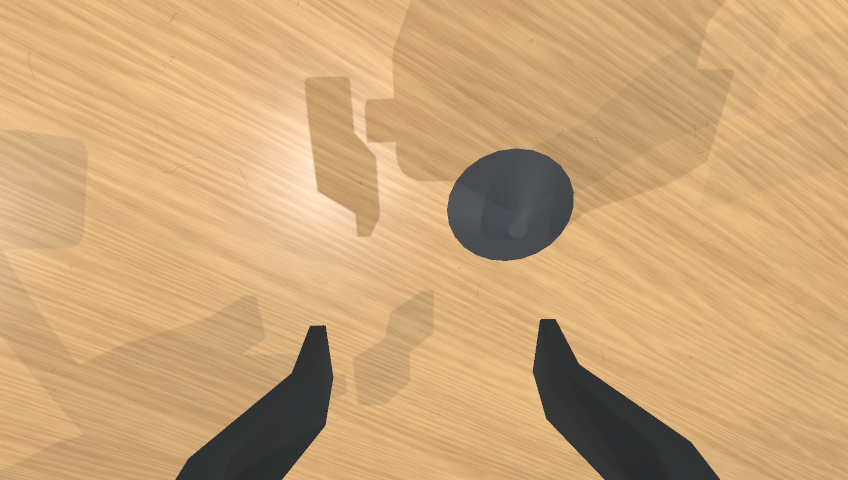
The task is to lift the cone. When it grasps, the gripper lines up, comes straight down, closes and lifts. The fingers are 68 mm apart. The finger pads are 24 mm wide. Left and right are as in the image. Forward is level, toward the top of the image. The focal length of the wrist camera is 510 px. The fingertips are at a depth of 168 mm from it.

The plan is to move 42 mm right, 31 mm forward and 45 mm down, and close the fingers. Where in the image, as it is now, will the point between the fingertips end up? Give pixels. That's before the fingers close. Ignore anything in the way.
(542, 201)

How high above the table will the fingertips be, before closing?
11 mm

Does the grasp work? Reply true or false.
false

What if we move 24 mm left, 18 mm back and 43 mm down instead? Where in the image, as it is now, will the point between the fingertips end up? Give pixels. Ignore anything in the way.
(371, 309)
